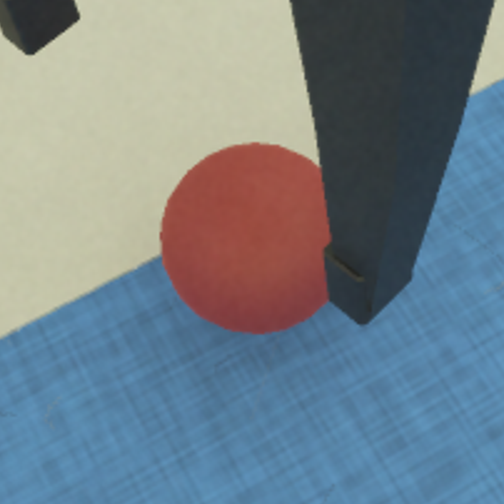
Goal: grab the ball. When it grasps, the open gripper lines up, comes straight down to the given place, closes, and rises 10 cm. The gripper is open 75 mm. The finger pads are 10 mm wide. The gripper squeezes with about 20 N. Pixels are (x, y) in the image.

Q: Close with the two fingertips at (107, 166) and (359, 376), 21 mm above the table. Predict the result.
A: It's held firmly, and lifts cleanly.
